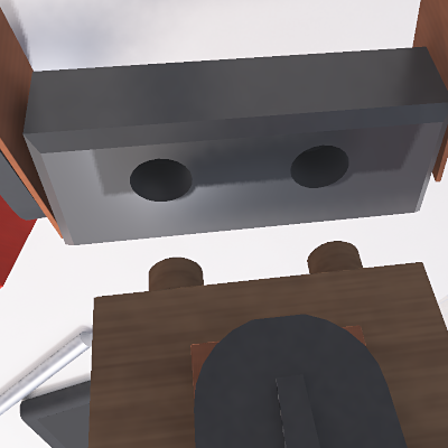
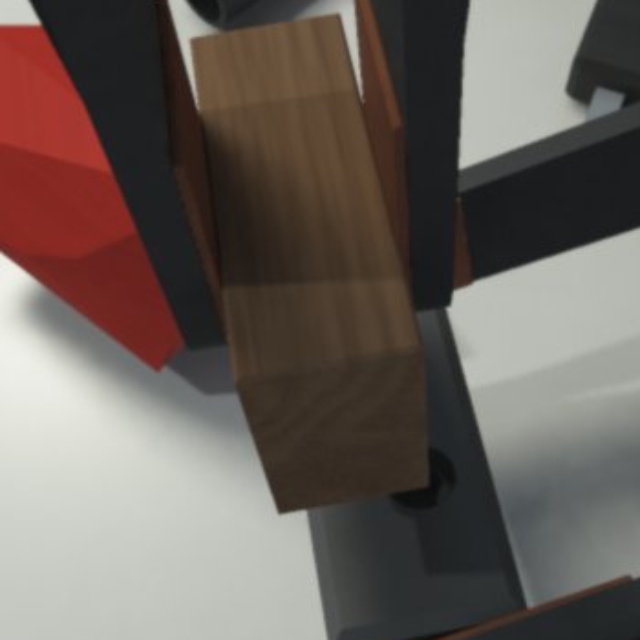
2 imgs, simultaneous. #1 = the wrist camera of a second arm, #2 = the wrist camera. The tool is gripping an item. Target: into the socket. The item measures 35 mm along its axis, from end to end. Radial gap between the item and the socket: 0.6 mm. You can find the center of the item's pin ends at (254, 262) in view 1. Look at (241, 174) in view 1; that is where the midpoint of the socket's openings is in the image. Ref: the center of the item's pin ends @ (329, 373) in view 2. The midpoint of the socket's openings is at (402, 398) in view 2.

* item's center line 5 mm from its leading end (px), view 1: (259, 289)
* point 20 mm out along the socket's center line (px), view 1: (259, 281)
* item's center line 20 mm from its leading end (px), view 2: (311, 273)
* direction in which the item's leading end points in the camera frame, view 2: [0.06, 0.50, 0.86]
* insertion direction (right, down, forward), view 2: [0.05, 0.50, 0.86]
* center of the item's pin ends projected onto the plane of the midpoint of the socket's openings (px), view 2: (336, 415)
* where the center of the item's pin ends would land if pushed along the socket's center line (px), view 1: (246, 212)

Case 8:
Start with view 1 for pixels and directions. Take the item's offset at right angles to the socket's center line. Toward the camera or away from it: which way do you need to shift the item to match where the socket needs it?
Toward

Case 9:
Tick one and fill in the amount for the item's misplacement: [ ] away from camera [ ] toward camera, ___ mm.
Away from camera, 9.1 mm

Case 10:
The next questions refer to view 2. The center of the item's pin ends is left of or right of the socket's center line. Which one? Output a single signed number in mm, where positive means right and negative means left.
-9.0

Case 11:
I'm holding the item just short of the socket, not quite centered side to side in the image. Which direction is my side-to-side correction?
Rightward.

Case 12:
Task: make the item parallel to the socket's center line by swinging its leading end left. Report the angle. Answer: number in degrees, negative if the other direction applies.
0
